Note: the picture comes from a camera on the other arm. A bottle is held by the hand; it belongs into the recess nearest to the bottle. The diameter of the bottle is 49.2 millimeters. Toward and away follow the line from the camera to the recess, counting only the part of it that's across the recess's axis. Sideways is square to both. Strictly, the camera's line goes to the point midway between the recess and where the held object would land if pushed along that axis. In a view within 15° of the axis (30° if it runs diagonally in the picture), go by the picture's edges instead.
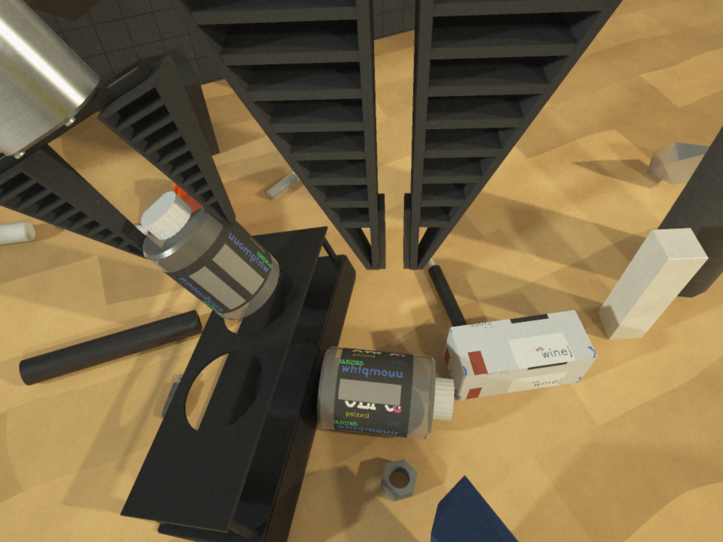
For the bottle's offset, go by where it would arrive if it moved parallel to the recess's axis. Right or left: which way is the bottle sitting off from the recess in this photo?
right
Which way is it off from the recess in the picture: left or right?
Right
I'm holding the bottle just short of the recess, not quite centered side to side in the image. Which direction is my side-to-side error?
Rightward.
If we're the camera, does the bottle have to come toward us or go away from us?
toward us
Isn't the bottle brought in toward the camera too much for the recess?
No
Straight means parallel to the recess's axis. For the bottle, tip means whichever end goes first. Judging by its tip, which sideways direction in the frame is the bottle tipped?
Right
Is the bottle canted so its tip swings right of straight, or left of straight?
Right
